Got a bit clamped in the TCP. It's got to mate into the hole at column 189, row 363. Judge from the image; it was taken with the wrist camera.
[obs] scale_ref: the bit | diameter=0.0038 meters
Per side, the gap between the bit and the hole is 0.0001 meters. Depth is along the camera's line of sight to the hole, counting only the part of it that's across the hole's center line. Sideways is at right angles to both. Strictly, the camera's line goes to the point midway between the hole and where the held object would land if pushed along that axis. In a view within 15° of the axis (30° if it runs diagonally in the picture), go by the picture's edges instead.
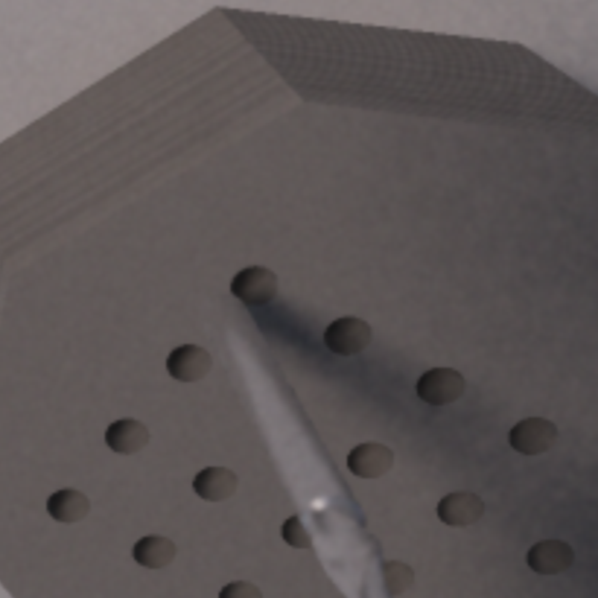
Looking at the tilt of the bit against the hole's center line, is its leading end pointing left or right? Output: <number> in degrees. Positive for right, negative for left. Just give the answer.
1
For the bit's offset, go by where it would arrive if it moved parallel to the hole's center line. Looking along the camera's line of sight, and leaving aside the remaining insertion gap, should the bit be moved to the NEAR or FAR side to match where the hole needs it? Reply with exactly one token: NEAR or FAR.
FAR
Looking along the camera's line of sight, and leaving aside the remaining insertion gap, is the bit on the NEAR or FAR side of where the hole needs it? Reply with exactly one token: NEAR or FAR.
NEAR
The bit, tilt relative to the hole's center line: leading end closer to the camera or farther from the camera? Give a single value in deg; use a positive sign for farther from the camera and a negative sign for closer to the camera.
5
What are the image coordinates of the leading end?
(221, 311)
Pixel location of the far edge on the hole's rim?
(198, 380)
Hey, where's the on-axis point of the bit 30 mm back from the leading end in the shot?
(344, 539)
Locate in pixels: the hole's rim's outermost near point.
(180, 346)
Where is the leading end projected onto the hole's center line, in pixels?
(211, 408)
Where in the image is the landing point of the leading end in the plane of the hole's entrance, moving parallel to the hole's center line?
(198, 270)
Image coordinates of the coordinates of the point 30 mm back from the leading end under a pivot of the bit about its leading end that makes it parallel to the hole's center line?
(369, 571)
